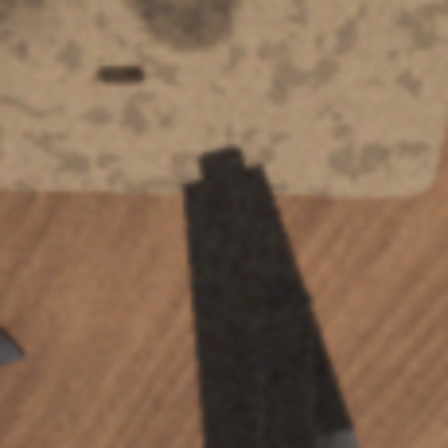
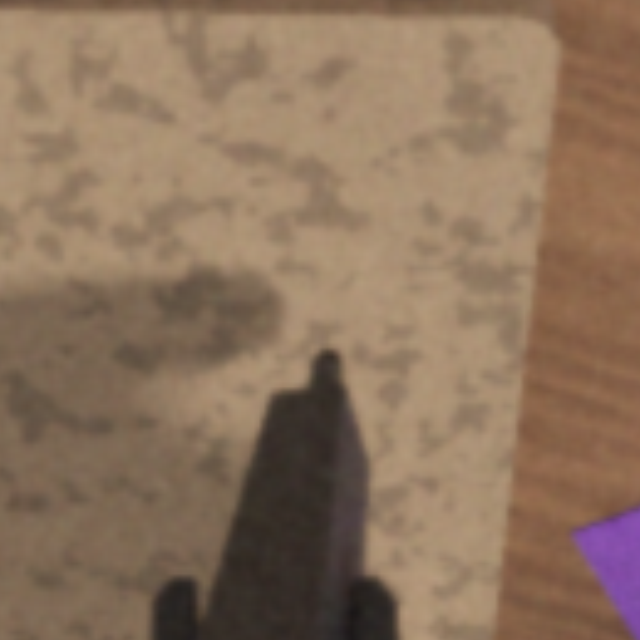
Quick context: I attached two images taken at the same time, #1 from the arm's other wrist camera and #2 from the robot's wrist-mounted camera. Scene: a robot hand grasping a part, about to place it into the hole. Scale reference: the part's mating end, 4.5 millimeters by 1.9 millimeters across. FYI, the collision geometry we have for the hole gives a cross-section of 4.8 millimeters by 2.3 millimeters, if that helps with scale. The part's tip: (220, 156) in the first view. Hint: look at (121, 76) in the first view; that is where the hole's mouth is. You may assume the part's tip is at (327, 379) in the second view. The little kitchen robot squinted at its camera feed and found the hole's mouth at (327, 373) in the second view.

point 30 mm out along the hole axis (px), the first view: (124, 317)
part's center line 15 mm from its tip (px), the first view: (243, 263)
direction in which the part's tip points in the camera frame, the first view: [-0.20, -0.74, 0.64]
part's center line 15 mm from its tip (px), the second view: (307, 509)
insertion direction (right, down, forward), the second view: [-0.05, -0.78, 0.62]
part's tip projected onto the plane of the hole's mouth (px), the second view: (324, 285)
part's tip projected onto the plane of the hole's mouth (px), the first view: (215, 76)
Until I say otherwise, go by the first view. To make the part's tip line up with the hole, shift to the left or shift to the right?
left
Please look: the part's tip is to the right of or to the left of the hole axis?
right
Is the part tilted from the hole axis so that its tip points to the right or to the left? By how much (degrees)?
left, 5°
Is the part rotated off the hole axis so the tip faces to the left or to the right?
left
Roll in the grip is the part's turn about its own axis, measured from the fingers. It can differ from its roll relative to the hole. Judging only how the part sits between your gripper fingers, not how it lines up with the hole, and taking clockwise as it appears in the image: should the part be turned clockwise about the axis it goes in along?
Yes
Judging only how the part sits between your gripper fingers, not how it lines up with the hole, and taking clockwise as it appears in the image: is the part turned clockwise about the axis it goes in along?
No
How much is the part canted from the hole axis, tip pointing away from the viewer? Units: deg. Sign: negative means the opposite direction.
6
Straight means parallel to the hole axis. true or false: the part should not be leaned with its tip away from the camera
true
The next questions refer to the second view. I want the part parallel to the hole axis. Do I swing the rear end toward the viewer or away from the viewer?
away
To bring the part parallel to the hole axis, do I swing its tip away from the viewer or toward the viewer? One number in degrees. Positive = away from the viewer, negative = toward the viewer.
-5
